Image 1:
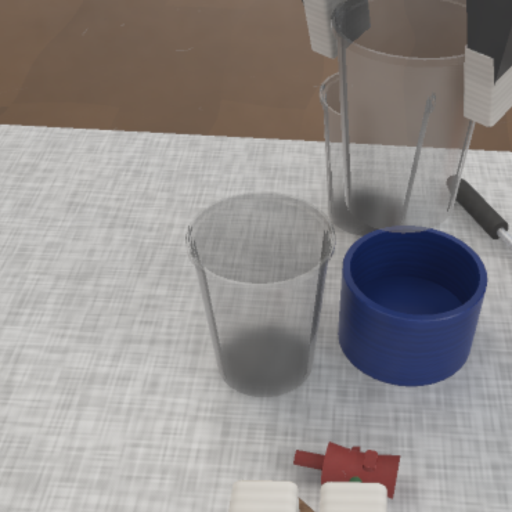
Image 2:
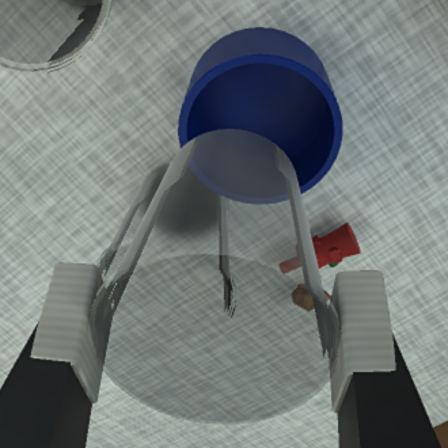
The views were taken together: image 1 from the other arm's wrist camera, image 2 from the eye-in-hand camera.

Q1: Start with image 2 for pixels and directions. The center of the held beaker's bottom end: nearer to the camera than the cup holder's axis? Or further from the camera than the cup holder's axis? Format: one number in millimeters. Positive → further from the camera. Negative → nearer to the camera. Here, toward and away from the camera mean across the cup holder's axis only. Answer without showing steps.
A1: 3.8
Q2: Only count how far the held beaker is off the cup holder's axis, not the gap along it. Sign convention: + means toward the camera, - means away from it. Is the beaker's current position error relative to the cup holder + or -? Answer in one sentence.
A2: The error is -.
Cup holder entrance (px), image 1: (414, 269)
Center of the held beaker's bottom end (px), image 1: (399, 199)
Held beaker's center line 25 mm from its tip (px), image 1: (406, 132)
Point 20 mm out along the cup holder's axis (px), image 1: (421, 224)
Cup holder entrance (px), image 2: (260, 134)
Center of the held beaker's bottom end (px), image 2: (231, 189)
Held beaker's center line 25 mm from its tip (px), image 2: (225, 243)
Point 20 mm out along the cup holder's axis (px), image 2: (261, 163)
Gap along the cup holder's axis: 28.4 mm
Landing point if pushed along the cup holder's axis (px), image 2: (235, 144)
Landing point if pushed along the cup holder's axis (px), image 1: (391, 264)
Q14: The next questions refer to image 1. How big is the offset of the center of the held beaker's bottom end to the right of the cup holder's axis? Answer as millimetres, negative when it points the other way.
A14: -8.7
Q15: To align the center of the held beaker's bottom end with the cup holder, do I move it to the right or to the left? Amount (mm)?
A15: Right, 8.7 mm
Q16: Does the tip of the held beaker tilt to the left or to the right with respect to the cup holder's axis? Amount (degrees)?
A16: Right, 1 deg
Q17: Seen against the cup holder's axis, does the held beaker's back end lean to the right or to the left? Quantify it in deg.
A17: Left, 1 deg
